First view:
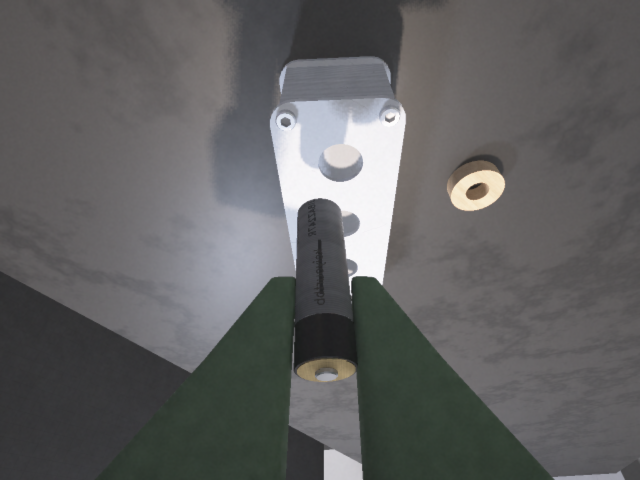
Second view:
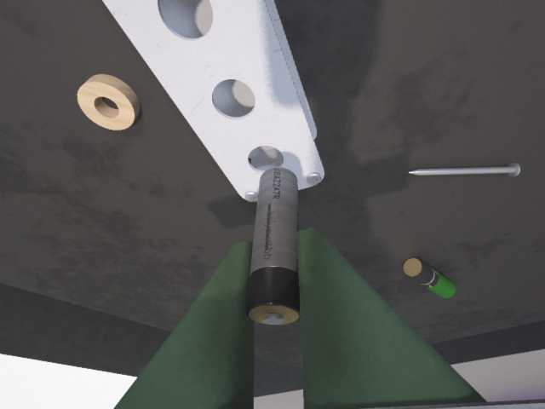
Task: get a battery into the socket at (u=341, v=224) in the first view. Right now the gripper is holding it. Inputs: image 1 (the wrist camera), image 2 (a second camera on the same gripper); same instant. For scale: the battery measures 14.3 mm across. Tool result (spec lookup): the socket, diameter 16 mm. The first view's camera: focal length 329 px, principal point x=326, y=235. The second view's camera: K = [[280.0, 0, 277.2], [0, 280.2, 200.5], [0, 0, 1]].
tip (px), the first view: x=319, y=214
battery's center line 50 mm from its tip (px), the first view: x=326, y=371
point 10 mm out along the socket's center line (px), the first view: x=342, y=242
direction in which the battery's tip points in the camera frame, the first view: [-0.04, -0.73, 0.68]
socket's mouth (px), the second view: x=233, y=100
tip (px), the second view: x=278, y=181
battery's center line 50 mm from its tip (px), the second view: x=273, y=315
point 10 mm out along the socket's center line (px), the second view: x=230, y=114
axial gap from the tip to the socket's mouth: 21.0 mm
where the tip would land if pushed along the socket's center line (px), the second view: x=278, y=147
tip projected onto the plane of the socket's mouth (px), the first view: x=319, y=175
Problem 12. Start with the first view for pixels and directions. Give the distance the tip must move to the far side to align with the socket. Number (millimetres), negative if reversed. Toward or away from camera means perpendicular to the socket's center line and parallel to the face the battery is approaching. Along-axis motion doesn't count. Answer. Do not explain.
25.8
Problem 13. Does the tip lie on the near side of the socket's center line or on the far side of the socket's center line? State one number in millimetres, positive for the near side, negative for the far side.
25.8
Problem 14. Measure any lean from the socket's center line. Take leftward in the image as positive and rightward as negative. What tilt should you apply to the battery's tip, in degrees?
-2°
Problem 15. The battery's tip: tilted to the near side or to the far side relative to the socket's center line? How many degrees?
0°
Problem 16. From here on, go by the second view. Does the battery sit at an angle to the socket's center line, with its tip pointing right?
yes
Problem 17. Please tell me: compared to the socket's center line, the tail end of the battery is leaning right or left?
left
